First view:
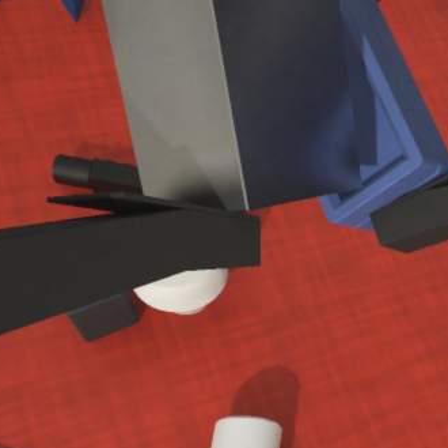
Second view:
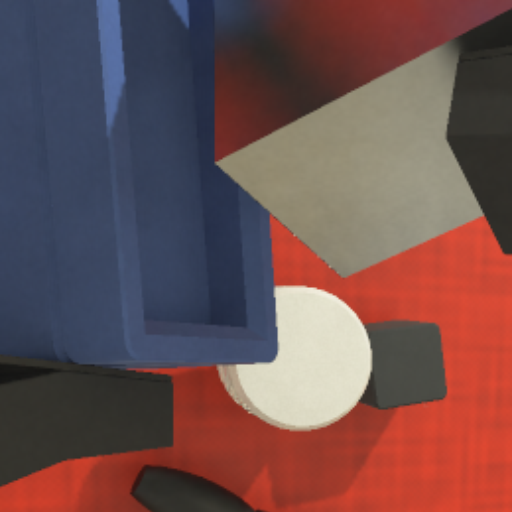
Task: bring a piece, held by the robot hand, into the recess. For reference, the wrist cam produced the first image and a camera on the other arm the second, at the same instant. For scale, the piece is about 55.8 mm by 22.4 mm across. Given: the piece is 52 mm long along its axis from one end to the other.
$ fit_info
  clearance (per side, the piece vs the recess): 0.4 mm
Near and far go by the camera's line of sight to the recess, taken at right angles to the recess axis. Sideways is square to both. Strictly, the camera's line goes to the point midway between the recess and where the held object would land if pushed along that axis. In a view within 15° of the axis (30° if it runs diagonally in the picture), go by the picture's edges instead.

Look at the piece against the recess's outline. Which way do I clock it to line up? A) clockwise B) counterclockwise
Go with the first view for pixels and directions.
B
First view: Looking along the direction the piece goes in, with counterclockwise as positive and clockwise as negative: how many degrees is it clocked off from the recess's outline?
-28°
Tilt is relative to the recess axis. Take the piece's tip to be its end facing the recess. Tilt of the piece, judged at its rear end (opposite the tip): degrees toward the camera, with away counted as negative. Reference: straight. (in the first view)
15°
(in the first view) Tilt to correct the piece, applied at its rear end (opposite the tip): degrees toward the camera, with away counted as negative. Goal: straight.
-15°
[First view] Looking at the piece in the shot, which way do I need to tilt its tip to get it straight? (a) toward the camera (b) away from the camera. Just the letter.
a
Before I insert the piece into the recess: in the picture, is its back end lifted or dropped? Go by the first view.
Dropped
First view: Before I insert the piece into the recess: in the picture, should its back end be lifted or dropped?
Lifted
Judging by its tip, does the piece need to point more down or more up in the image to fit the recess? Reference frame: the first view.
down
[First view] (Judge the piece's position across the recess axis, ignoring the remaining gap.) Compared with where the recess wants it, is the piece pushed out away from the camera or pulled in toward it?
Pulled in
